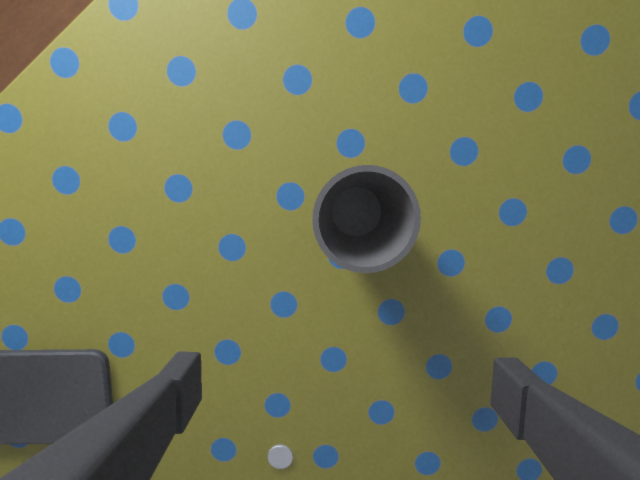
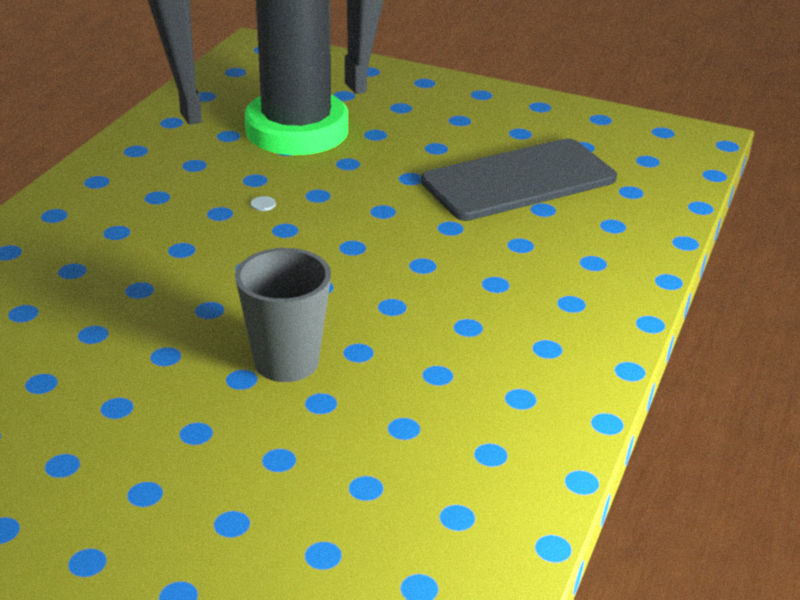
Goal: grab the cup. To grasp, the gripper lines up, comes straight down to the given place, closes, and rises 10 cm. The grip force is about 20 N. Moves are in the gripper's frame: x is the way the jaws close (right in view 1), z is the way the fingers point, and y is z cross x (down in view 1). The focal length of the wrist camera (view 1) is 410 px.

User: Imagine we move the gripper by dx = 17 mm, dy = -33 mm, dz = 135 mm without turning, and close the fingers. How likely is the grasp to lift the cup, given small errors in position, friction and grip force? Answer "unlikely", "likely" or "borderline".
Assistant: likely
